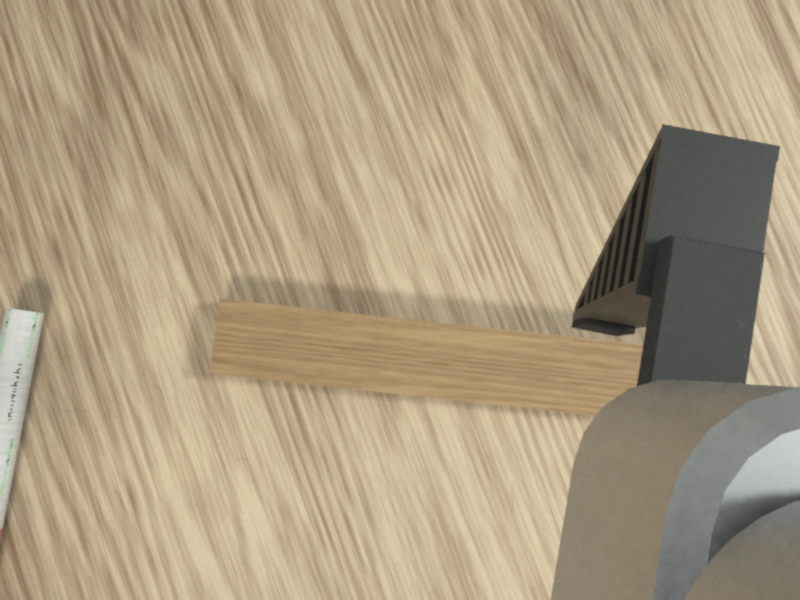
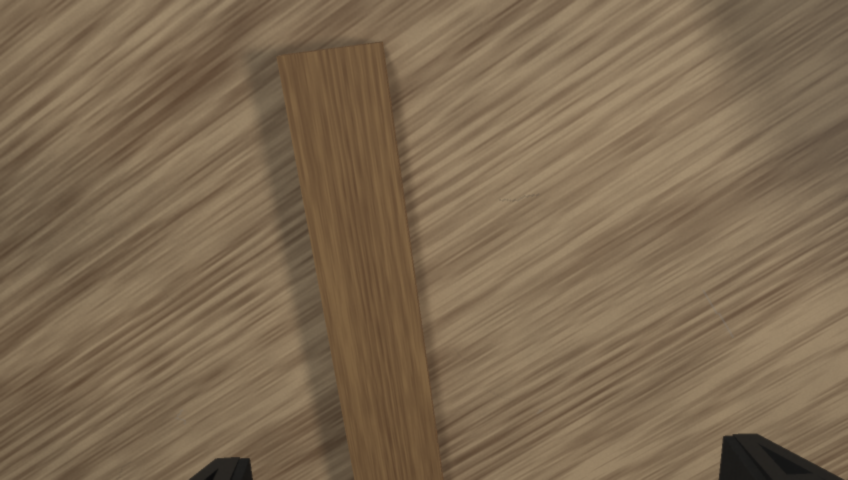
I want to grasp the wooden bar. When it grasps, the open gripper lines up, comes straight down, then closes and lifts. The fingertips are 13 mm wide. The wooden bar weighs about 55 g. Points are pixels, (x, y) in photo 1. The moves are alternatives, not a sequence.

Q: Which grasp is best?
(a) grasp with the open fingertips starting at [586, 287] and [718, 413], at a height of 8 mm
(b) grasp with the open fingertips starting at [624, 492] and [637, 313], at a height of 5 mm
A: (b)

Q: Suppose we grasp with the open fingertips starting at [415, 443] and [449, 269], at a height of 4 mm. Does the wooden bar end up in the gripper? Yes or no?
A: Yes

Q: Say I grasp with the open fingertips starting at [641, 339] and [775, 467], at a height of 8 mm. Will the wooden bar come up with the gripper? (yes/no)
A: no

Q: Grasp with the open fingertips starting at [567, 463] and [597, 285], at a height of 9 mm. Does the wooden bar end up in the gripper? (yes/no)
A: yes

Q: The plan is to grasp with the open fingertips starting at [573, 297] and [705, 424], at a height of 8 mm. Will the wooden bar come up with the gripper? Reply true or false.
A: false

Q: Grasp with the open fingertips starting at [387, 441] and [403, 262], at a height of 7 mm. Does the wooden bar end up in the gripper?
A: Yes.

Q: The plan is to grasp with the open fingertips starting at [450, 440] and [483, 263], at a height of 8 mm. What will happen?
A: It's held firmly, and lifts cleanly.

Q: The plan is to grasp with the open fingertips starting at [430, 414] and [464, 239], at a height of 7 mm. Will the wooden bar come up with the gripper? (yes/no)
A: yes
